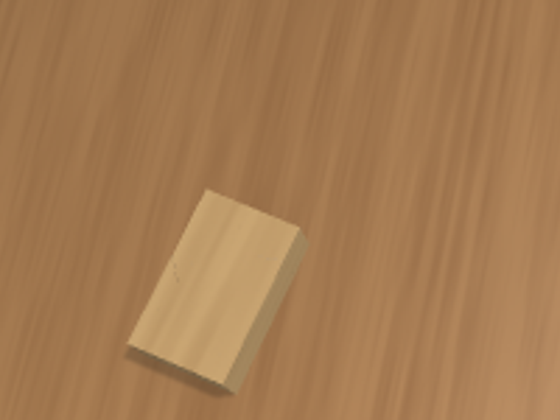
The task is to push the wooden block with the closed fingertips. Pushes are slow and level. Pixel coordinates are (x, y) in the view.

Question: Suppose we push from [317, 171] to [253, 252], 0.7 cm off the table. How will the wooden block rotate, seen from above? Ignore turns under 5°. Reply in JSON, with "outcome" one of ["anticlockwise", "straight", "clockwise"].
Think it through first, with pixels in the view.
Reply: In the view, it goes mostly down.
The center of mass is at [221, 292].
The push's line passes through the center of mass.
Pushing down, through the center of mass, slides it with almost no turn.
Answer: {"outcome": "straight"}
